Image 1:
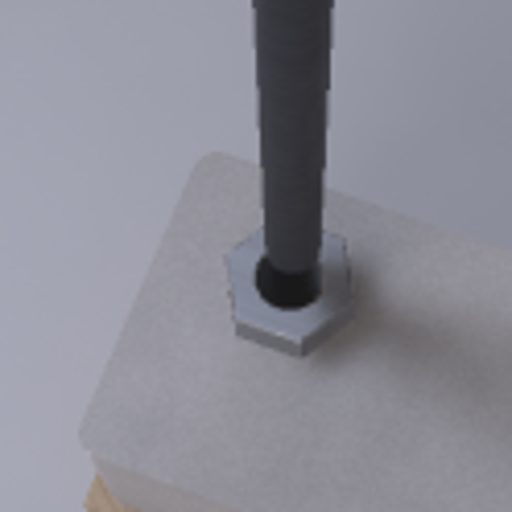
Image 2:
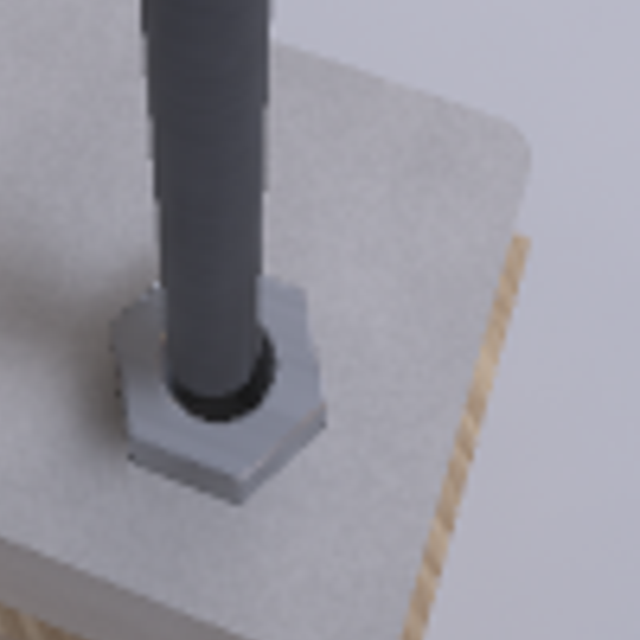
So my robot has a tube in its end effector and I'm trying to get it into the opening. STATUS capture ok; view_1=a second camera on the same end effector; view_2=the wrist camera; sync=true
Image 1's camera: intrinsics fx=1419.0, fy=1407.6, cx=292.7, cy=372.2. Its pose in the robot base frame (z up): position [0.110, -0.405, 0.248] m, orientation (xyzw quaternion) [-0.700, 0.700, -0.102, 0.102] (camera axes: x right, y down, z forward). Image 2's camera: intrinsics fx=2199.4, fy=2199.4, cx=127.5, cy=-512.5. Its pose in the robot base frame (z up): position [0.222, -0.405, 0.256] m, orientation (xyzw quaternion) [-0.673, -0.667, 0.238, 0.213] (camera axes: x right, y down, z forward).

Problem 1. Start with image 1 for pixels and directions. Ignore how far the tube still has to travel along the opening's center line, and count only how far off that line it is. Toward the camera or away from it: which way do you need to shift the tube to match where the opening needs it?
Toward
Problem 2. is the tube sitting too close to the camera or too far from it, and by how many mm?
too far from the camera, 1 mm
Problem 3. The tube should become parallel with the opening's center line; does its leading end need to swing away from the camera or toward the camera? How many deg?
0 deg
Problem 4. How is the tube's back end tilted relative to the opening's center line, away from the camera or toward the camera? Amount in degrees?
0 deg
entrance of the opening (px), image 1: [290, 277]
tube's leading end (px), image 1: [293, 247]
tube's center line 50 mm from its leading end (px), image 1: [293, 39]
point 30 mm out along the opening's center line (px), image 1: [289, 179]
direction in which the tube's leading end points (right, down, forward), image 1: [0.00, 0.29, 0.96]
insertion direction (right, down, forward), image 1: [0.00, 0.29, 0.96]
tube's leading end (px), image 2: [212, 348]
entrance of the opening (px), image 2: [217, 362]
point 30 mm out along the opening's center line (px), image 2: [215, 232]
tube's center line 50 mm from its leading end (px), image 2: [207, 89]
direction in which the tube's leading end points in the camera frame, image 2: [0.04, 0.60, 0.80]
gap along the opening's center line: 7 mm
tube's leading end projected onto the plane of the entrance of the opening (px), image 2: [212, 377]
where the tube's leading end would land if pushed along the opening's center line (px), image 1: [293, 268]
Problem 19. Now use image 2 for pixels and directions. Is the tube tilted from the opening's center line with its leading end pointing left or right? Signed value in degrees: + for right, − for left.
0
